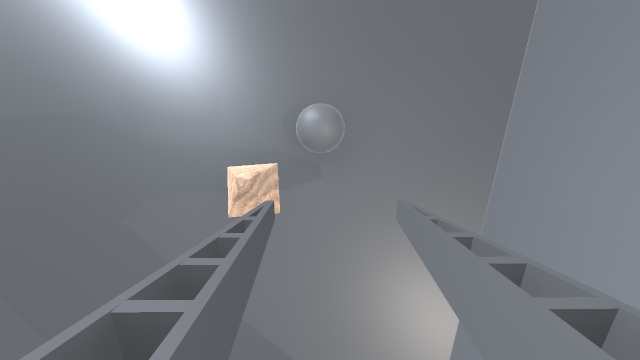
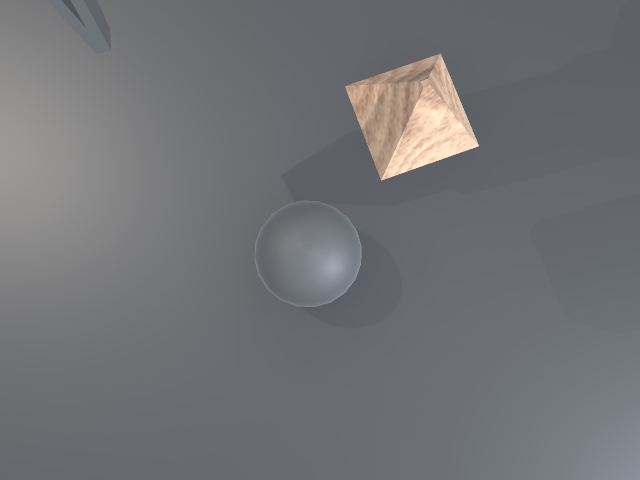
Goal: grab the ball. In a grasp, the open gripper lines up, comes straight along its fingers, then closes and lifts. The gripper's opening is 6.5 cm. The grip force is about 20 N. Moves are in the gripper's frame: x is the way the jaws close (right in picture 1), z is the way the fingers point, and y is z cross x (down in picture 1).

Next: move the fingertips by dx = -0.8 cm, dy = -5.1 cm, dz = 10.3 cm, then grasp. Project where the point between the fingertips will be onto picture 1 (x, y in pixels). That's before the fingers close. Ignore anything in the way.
(319, 112)

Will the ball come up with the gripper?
Yes

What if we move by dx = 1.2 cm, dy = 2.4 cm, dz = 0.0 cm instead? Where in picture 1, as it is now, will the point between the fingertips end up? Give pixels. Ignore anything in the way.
(356, 249)

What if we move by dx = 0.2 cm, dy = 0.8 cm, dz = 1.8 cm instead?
(336, 210)
